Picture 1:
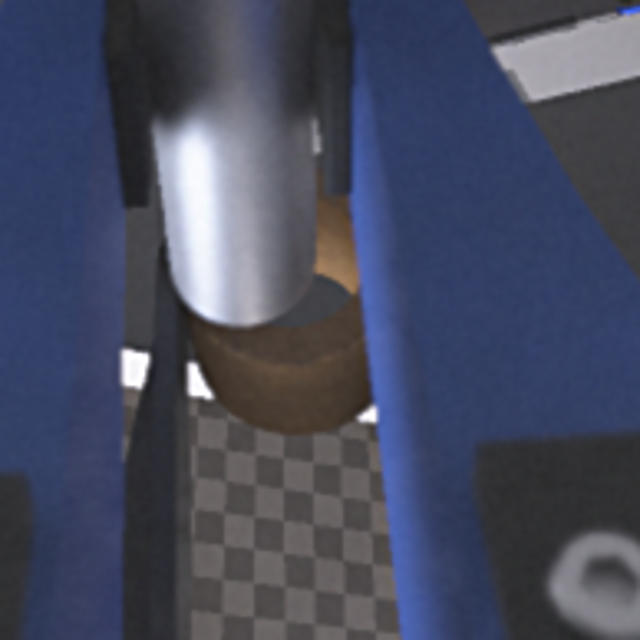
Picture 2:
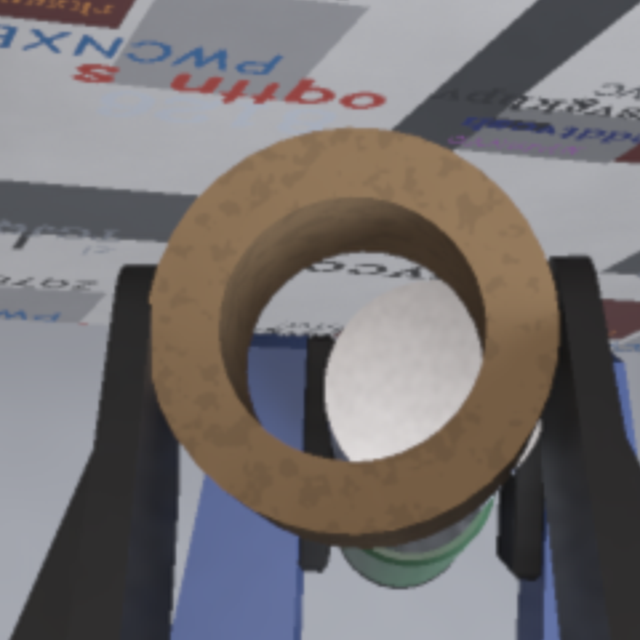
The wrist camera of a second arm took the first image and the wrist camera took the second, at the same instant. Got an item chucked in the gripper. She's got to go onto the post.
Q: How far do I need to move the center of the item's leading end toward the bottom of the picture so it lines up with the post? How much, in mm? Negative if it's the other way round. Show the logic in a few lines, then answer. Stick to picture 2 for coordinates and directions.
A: Leading end at (364, 368), post at (436, 389)
Gap along the axis ≈ 2.1 mm
Pushed straight on, it lands at (364, 372)
Its miss has a component of 16.6 px toward the top of the picture
Scale that way ≈ 15.31 px/mm
Offset = 16.6 / 15.31 = 1.1 mm
=> +1.1
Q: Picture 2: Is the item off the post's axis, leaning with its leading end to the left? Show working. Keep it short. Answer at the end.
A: Leading end at (364, 368)
10 mm back along its center line: (356, 342)
If it were straight, that would be at (364, 342)
The difference has a component of 7.9 px to the left
At about 17.17 px/mm, that's 7.9 / 17.17 = 0.5 mm
Its back end leans asin(0.5 / 10) = 3° that way, so its leading end points to the right
=> No
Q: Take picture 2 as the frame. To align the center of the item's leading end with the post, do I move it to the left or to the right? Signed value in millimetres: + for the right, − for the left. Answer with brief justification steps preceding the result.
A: Leading end at (364, 368), post at (436, 389)
Gap along the axis ≈ 2.1 mm
Pushed straight on, it lands at (364, 372)
Its miss has a component of 71.7 px to the left
Scale that way ≈ 15.46 px/mm
Offset = 71.7 / 15.46 = 4.6 mm
=> +4.6
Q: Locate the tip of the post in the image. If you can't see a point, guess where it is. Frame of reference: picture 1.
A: (243, 258)
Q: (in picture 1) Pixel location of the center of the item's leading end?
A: (290, 259)
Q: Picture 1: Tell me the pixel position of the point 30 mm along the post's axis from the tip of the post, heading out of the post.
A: (253, 401)
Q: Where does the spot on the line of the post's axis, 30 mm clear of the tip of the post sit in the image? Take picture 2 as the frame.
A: (459, 305)
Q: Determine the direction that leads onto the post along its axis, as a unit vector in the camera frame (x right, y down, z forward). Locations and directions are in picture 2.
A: [-0.02, 0.13, 0.99]
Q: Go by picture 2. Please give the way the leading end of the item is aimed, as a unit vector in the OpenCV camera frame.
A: [0.02, 0.13, 0.99]
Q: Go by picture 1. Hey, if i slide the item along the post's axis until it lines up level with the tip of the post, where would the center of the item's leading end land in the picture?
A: (290, 247)
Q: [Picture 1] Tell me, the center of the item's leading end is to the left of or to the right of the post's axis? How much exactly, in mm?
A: Right, 4.7 mm
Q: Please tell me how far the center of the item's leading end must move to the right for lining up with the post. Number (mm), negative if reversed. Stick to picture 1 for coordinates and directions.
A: -4.7
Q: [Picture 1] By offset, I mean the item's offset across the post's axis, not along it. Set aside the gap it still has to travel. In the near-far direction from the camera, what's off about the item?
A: It's too far from the camera.
